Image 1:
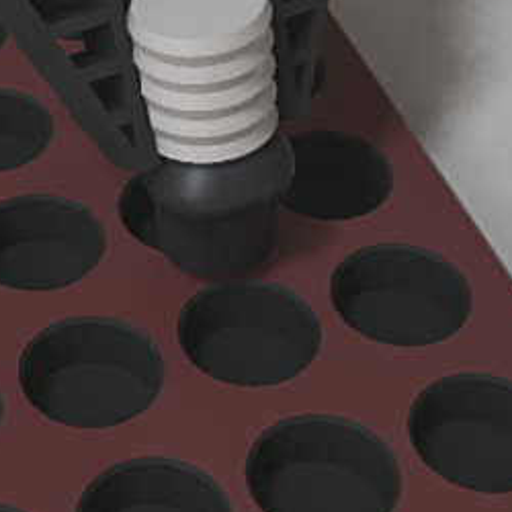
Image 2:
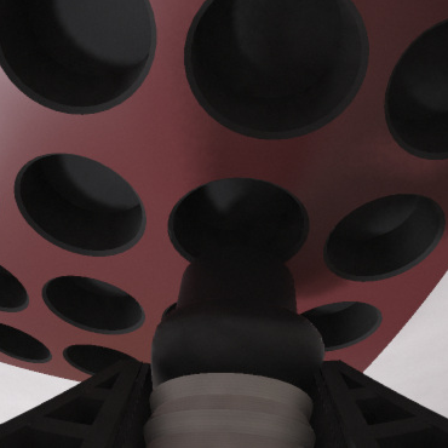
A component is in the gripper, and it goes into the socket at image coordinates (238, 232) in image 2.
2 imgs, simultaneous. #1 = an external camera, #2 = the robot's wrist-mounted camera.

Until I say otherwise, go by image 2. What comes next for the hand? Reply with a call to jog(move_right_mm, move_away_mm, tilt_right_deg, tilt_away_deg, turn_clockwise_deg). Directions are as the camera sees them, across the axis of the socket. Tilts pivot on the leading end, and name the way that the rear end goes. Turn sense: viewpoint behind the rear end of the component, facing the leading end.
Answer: jog(0.3, -14.5, 3, 7, 0)
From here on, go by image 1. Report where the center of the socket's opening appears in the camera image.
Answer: [185, 206]
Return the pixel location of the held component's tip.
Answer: [218, 239]
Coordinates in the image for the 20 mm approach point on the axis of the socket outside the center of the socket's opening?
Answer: [187, 139]
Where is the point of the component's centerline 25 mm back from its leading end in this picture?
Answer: [210, 147]
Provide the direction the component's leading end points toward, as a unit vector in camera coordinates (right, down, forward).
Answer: [0.11, 0.80, 0.59]
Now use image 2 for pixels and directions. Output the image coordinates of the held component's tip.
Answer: [238, 284]
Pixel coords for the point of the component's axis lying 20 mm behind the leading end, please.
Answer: [234, 357]
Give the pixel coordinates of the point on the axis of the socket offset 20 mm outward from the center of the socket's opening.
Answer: [240, 314]
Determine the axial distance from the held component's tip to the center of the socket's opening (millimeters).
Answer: 2.9 mm
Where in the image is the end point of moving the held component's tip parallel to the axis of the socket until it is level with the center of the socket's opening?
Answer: [237, 274]
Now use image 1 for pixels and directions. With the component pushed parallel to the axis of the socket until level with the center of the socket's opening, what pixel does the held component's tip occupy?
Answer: [217, 249]
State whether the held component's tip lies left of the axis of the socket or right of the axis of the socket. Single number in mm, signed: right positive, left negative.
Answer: +7.5
